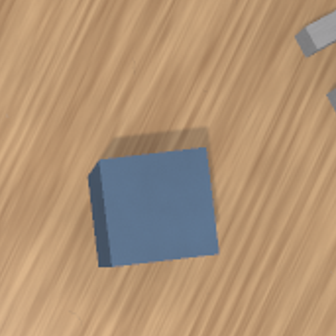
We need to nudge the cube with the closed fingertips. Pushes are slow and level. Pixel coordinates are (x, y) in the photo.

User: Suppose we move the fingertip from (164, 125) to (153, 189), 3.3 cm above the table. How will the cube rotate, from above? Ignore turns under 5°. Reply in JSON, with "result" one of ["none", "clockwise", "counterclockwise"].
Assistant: {"result": "none"}
